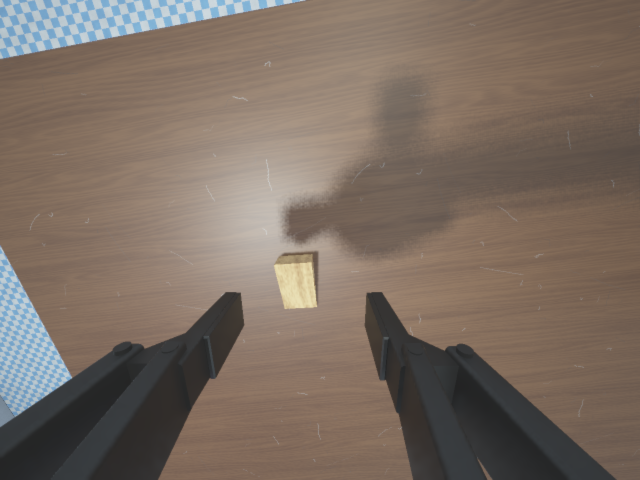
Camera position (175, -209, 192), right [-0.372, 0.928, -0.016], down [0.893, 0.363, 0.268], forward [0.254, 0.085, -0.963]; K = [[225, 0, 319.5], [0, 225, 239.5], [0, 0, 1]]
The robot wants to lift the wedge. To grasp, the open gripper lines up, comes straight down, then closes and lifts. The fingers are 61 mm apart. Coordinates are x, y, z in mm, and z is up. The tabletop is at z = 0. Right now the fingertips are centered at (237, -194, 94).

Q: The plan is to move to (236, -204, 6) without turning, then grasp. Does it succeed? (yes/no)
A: no

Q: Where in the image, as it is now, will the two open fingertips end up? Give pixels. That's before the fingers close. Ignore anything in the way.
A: (267, 247) and (337, 247)
